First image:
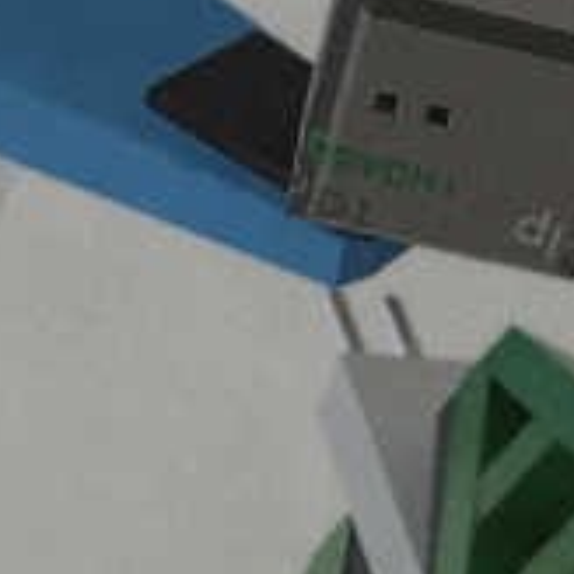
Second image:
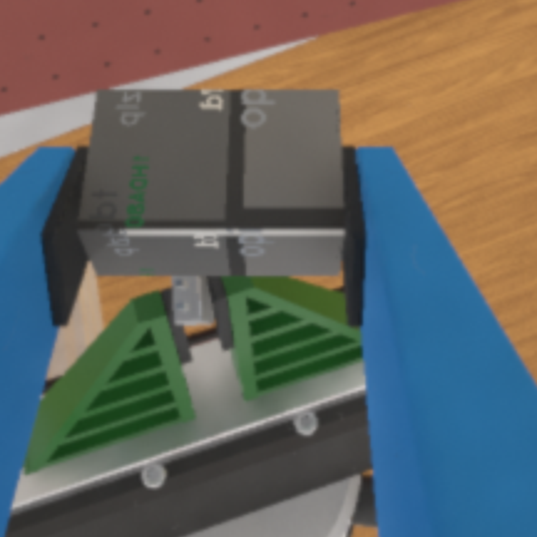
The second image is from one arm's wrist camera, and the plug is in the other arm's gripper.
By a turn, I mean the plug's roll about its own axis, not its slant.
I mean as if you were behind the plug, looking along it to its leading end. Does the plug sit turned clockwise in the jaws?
No
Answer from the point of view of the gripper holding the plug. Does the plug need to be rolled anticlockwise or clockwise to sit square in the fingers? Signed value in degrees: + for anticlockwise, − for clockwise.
-13
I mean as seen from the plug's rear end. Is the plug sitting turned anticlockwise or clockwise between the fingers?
Anticlockwise
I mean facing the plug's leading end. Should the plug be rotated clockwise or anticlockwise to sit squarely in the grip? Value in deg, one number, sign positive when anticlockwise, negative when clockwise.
13
